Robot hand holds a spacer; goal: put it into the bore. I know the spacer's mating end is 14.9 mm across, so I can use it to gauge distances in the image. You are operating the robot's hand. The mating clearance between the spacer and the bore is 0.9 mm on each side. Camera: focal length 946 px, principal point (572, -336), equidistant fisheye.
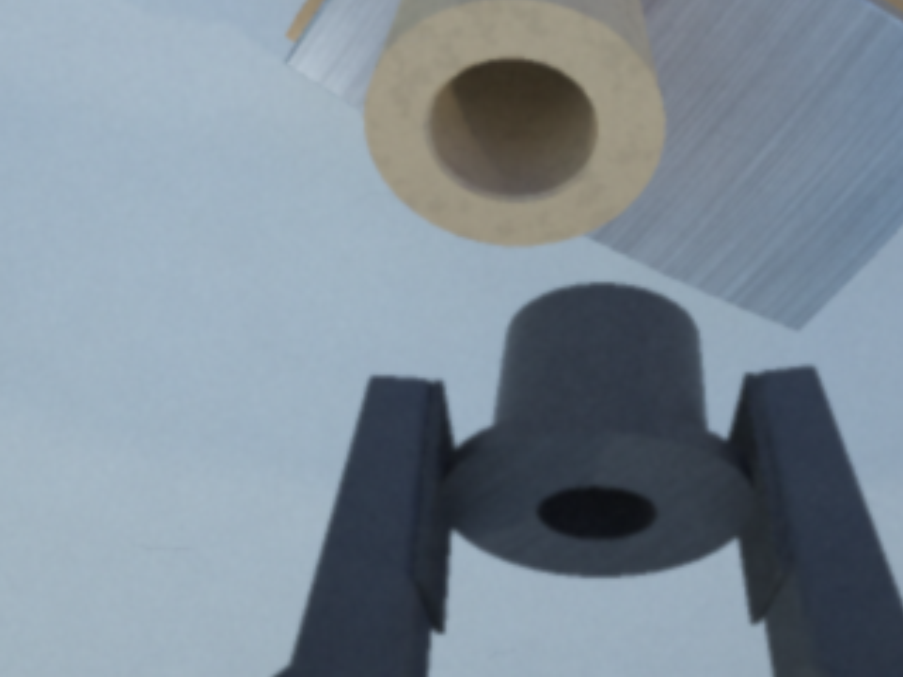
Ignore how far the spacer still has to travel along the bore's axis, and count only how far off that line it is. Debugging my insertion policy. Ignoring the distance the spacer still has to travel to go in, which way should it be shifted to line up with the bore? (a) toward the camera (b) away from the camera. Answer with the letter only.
a

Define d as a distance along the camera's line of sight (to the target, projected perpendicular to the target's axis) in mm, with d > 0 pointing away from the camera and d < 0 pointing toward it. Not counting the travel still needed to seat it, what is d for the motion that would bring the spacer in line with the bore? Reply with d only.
-4.1

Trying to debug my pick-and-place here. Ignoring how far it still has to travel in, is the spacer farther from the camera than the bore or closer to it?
Farther

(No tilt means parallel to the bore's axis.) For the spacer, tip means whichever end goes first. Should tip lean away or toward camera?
away

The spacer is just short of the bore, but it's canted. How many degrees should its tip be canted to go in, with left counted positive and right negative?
+3.7°

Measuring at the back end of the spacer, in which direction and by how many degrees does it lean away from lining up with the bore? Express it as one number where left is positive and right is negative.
+3.7°

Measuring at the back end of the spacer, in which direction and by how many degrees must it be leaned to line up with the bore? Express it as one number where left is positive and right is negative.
-3.7°

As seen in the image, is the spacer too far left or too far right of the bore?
Too far right
